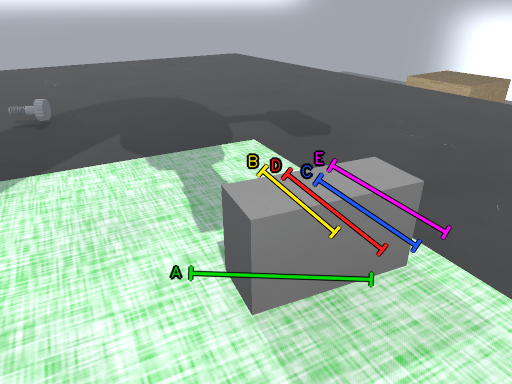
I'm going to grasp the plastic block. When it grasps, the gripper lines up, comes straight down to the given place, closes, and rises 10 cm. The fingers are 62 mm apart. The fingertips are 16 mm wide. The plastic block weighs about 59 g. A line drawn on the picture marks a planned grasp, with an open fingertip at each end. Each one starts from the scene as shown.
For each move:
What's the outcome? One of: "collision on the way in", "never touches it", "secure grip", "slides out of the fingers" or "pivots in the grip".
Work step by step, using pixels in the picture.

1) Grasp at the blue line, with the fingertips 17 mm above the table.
Open fingertips: [318, 179] and [416, 245]
Way in: clear.
The fingers overlap it by 19 mm from their tips.
Width at the pads: 28 mm
Once gripped, the pads press on it head-on.
Weight: about 59 g
Center of mass: [319, 227], 25 mm horizontally from the middle of where it's gripped
The pads can hold that.
Answer: secure grip

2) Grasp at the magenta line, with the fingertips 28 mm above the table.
Open fingertips: [331, 165] and [446, 232]
Way in: clear.
The fingers overlap it by 8 mm from their tips.
Width at the pads: 26 mm
Once gripped, the pads press on it head-on.
Weight: about 59 g
Center of mass: [319, 227], 25 mm horizontally from the middle of where it's gripped
The pads can hold that.
Answer: secure grip

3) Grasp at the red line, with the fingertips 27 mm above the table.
Open fingertips: [286, 173] and [382, 249]
Way in: clear.
The fingers overlap it by 9 mm from their tips.
Width at the pads: 26 mm
Once gripped, the pads press on it head-on.
Weight: about 59 g
Center of mass: [319, 227], 2 mm horizontally from the middle of where it's gripped
The pads can hold that.
Answer: secure grip
